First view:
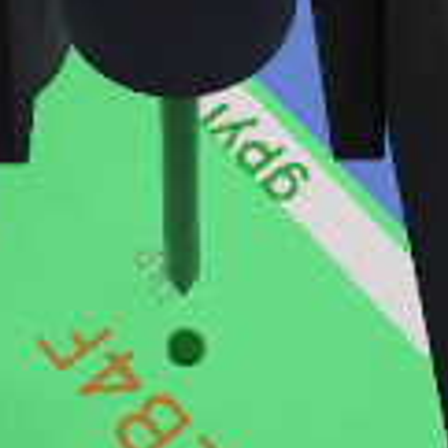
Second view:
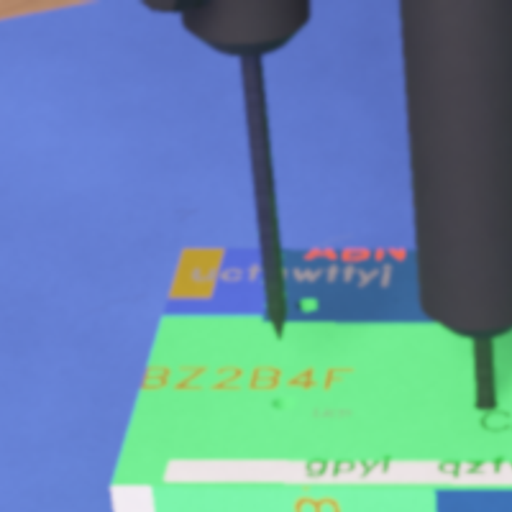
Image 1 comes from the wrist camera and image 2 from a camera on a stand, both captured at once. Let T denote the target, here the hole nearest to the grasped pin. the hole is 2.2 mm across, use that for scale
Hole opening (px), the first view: (185, 347)
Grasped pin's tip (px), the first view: (182, 294)
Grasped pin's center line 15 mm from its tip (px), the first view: (180, 154)
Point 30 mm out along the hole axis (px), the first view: (181, 59)
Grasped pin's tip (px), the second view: (279, 340)
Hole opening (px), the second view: (284, 403)
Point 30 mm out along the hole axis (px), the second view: (252, 83)
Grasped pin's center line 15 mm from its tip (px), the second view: (263, 180)
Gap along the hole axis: 6.3 mm
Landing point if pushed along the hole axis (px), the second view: (286, 403)
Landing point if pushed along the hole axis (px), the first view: (183, 345)

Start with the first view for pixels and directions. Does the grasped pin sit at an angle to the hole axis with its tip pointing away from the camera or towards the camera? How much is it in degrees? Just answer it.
0°

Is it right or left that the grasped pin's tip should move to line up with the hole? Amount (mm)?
0.1 mm right

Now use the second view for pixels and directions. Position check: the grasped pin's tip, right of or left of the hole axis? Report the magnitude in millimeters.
0.1 mm right
